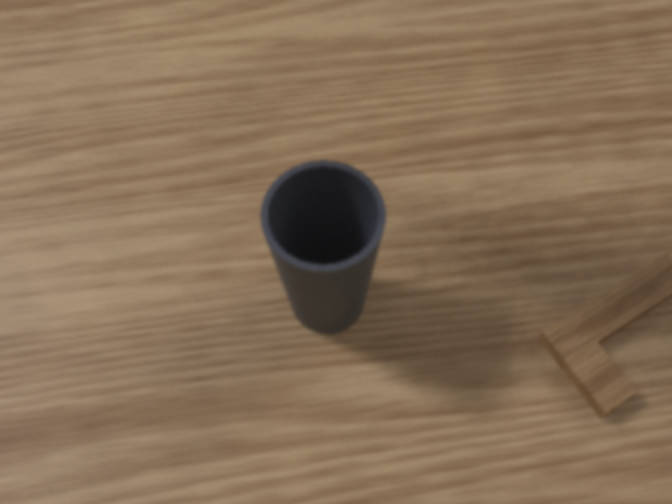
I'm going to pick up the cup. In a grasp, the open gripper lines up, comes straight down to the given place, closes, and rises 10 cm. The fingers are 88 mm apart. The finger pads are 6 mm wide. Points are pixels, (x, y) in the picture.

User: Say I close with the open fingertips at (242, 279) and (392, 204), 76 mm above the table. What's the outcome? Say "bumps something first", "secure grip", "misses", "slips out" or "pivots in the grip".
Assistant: secure grip
